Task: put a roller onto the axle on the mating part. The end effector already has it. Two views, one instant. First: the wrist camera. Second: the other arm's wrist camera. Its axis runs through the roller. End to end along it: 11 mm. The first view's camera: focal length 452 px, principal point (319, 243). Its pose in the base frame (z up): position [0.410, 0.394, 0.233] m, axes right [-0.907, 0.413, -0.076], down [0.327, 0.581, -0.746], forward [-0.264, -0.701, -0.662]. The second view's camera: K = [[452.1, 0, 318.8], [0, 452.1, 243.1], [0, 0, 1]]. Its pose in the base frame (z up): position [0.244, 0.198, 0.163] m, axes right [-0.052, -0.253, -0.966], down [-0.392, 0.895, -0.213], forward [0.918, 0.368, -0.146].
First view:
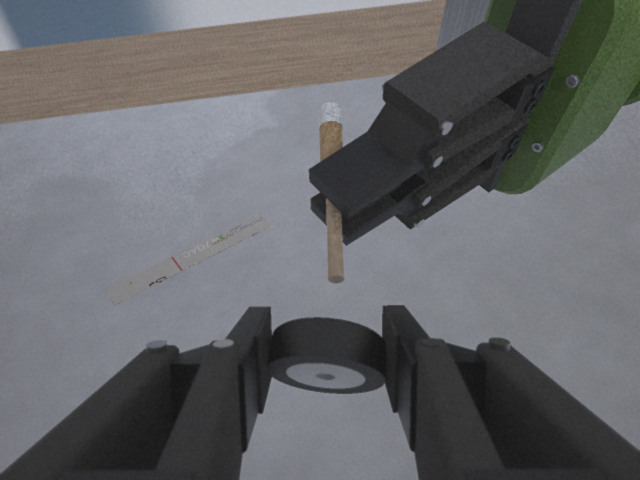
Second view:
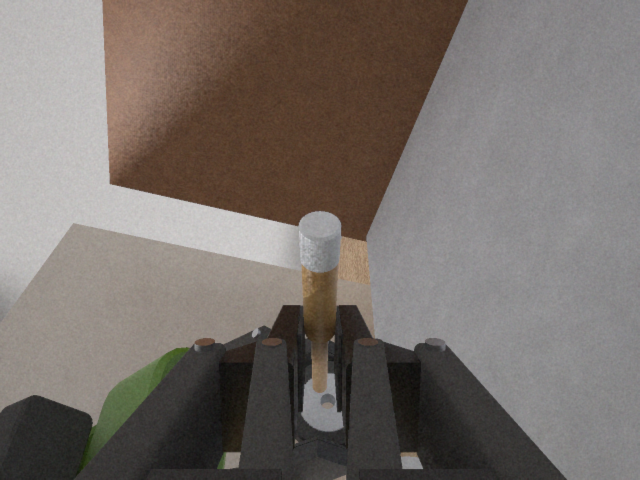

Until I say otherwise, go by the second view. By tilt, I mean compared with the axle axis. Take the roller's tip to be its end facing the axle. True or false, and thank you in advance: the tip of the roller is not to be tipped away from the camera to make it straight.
False

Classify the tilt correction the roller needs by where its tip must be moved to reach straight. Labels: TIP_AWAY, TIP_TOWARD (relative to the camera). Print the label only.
TIP_AWAY

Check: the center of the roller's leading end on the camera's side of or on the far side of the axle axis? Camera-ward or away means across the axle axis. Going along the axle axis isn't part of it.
Far side

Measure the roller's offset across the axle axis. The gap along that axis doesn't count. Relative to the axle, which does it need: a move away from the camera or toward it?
toward

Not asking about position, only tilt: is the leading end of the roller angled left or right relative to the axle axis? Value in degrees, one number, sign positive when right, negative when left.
0

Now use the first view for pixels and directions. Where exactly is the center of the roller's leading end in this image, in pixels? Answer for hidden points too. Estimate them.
(329, 339)

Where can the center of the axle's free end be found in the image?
(336, 279)

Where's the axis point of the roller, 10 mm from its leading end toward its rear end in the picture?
(325, 372)

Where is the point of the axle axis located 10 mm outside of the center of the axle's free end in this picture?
(337, 307)

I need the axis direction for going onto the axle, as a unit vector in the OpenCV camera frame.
[-0.01, -0.83, 0.56]

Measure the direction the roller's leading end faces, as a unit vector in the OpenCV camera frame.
[0.10, -0.83, 0.55]

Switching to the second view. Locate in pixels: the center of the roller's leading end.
(327, 401)

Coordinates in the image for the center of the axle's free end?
(319, 386)

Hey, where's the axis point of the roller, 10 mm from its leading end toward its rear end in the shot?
(327, 408)

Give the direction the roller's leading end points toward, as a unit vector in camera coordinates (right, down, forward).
[-0.01, -0.59, -0.81]

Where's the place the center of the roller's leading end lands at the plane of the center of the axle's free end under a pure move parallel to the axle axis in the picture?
(328, 378)

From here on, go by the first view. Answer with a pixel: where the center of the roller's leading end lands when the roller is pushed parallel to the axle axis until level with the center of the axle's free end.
(327, 284)

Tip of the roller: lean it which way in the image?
Left

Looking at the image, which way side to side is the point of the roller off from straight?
Right

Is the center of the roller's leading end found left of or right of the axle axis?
Left

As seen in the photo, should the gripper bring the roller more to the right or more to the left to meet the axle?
It should bring it more to the right.
